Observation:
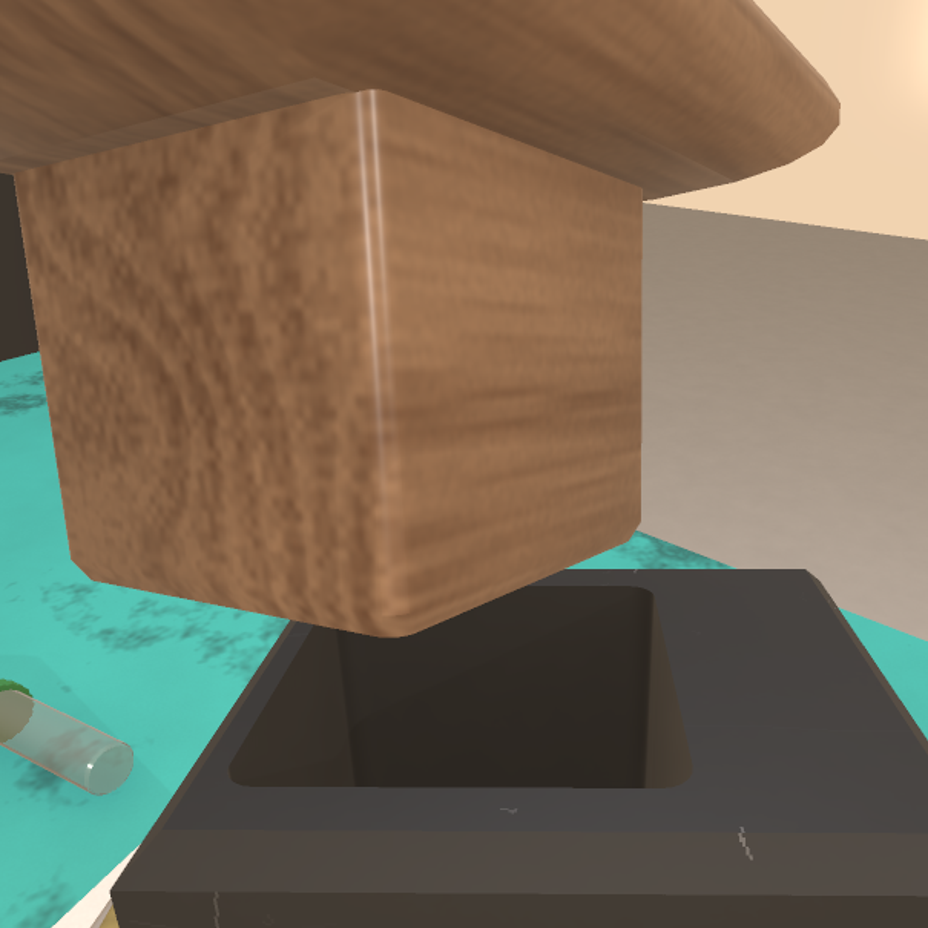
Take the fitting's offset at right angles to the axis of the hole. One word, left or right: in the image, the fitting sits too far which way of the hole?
left
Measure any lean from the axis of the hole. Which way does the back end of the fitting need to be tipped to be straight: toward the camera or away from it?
The back end needs to be tipped toward the camera.
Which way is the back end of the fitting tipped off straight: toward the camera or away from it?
The back end is tipped away from the camera.
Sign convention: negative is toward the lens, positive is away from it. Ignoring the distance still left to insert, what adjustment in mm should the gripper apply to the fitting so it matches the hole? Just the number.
2.3
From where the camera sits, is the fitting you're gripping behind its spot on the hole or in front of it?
In front
